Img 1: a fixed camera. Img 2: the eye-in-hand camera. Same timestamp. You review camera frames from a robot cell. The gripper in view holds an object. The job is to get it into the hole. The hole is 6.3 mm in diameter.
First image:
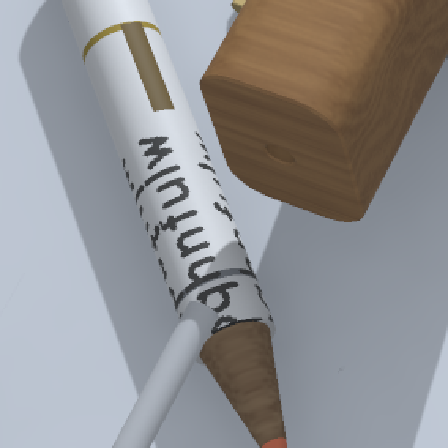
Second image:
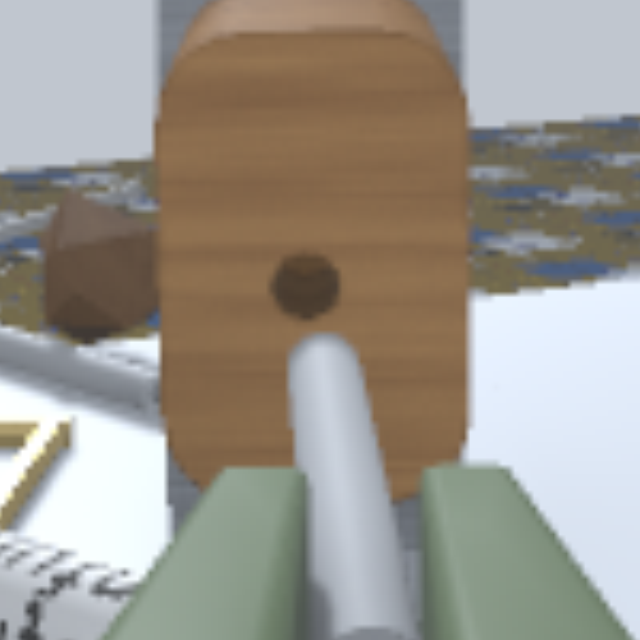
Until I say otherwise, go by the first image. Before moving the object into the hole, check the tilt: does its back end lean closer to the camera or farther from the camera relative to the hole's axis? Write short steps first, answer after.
Tip at (203, 310)
20 mm back along its center line: (154, 403)
If it were straight, that would be at (152, 404)
The difference has a component of 1.2 px closer to the camera
At about 1.61 px/mm, that's 1.2 / 1.61 = 0.7 mm
Its back end leans asin(0.7 / 20) = 2° that way, so its tip points farther from the camera
Final answer: closer

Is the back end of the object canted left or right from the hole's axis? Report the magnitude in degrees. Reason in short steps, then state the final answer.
Tip at (203, 310)
20 mm back along its center line: (154, 403)
If it were straight, that would be at (152, 404)
The difference has a component of 1.2 px right
At about 5.57 px/mm, that's 1.2 / 5.57 = 0.2 mm
Its back end leans asin(0.2 / 20) = 1° that way, so its tip points left
Final answer: right, 1°

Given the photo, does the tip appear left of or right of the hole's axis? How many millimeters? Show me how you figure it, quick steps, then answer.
Tip at (203, 310), hole at (279, 154)
Gap along the axis ≈ 34.3 mm
Pushed straight in, it lands at (286, 157)
Its miss has a component of 7.2 px right
Scale that way ≈ 5.28 px/mm
Offset = 7.2 / 5.28 = 1.4 mm
Final answer: right, 1.4 mm
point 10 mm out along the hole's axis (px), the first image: (255, 198)
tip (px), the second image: (323, 368)
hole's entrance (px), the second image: (305, 287)
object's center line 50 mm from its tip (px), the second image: (347, 517)
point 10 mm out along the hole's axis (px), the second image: (305, 308)
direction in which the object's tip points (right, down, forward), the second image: [-0.01, -0.19, 0.98]
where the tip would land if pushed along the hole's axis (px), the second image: (320, 287)

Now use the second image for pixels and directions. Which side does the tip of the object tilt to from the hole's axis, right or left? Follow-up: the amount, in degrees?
left, 1°
